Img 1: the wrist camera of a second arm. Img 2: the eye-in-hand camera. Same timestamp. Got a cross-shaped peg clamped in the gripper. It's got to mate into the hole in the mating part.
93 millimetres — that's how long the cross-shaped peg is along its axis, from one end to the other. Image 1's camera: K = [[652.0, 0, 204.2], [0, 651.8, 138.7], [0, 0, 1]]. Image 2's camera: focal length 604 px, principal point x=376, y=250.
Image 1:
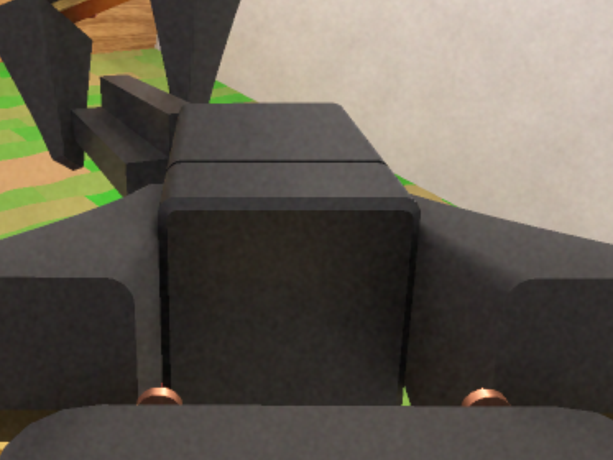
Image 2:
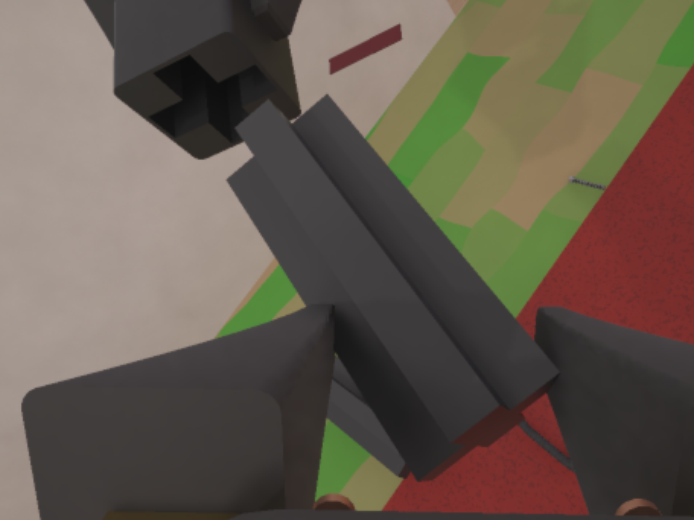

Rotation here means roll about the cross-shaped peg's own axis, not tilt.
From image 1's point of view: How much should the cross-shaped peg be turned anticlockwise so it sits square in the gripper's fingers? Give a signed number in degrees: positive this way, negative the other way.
24
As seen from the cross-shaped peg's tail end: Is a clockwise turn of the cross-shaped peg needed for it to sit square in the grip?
Yes
